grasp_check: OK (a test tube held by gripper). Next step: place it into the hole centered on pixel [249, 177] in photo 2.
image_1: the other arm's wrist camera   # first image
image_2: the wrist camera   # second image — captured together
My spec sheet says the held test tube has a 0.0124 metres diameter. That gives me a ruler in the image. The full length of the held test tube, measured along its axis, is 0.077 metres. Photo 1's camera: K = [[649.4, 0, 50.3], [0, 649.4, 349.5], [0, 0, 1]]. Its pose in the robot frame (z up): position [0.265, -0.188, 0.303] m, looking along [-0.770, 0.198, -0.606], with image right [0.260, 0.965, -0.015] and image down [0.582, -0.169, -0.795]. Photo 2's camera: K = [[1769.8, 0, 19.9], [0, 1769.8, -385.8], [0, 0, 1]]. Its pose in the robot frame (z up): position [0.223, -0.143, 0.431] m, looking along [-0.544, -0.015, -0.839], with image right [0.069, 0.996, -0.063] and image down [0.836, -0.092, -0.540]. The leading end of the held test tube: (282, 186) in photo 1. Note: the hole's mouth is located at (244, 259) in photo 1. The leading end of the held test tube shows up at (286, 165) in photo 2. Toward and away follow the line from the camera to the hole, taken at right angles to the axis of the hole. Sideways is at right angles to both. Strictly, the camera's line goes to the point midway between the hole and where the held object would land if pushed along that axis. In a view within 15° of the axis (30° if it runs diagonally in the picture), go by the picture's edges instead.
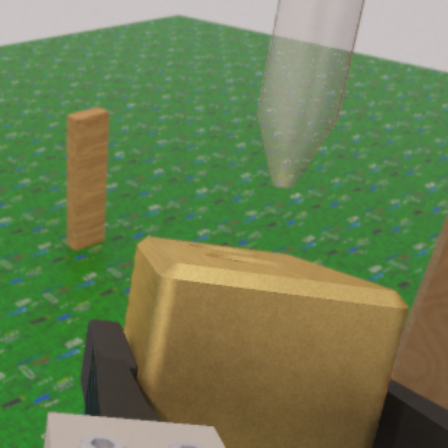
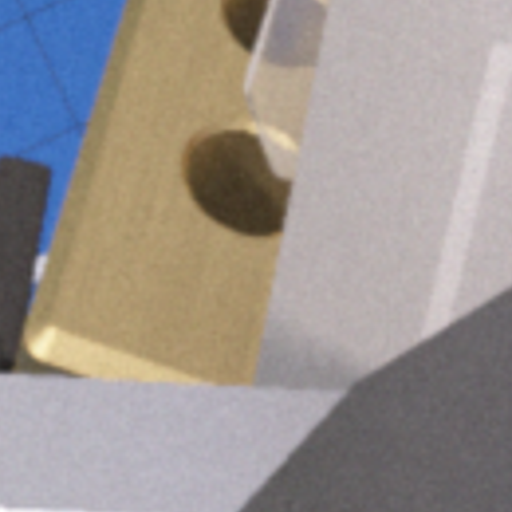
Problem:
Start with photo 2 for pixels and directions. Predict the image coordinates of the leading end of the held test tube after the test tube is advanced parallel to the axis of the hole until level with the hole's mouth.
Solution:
(254, 246)

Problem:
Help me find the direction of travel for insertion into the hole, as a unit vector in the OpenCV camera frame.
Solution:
[-0.15, 0.80, 0.58]

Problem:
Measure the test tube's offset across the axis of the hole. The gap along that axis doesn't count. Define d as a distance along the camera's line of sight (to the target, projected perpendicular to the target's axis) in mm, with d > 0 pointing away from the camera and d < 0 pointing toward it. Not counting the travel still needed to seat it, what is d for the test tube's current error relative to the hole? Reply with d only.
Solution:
-8

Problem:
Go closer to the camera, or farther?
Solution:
Farther.

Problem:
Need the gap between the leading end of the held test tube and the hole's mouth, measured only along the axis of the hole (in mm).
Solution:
13 mm

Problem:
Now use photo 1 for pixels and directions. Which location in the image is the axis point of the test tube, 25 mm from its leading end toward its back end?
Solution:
(316, 19)

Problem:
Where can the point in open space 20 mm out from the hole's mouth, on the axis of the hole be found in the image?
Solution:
(266, 146)

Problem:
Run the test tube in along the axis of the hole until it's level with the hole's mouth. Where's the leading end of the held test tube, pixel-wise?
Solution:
(266, 266)

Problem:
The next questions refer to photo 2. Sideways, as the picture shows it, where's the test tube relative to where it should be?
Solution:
Too far right

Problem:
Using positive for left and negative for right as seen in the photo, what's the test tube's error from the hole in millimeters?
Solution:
-3 mm

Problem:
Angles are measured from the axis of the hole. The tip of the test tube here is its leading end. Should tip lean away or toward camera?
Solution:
toward

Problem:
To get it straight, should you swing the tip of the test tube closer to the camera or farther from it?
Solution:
closer

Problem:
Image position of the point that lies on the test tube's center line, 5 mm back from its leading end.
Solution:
(297, 135)

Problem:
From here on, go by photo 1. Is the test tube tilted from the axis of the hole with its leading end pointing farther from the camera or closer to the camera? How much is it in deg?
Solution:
Farther, 5°

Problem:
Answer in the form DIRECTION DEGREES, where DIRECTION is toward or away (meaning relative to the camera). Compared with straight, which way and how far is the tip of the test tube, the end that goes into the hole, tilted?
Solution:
away 5
